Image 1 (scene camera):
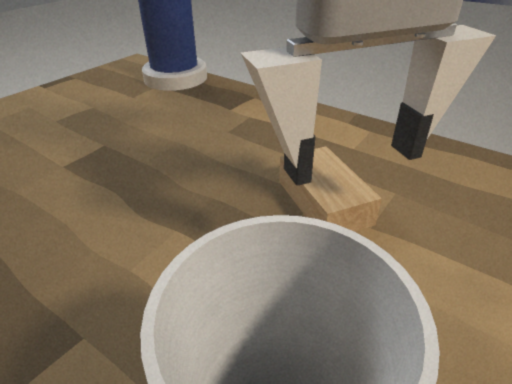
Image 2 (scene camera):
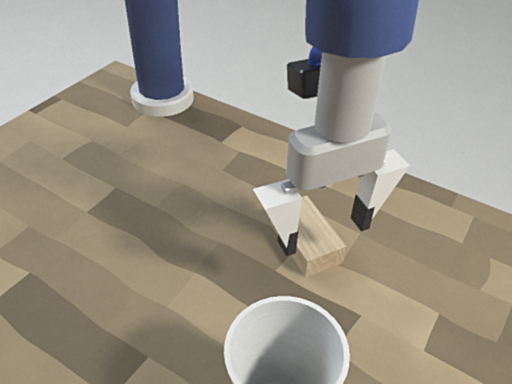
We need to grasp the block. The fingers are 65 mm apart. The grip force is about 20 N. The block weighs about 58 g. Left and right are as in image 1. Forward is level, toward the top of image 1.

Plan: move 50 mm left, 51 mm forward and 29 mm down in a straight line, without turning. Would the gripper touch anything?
No.
